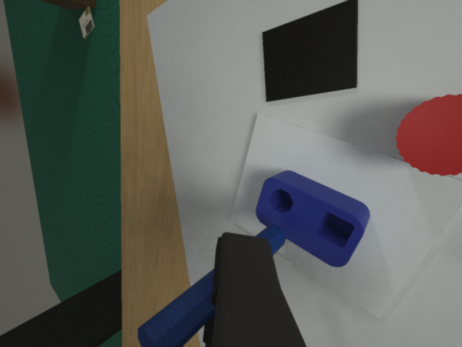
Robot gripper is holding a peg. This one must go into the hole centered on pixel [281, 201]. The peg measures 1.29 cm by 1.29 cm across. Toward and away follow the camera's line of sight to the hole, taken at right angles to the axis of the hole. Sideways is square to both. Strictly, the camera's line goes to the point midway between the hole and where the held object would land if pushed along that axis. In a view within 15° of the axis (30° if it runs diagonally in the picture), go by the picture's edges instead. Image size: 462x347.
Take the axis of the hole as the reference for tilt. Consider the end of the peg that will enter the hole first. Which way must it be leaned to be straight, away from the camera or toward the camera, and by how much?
Away from the camera, 2°
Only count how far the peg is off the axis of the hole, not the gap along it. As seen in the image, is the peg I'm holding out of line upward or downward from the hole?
downward
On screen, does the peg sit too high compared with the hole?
No
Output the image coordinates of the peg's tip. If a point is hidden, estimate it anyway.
[275, 235]
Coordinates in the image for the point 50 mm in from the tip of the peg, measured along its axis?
[221, 283]
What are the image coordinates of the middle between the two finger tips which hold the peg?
[238, 264]
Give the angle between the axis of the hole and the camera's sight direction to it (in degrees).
32°
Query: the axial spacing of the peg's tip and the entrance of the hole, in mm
11.2 mm
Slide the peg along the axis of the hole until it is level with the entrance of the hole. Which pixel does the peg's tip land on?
[283, 227]
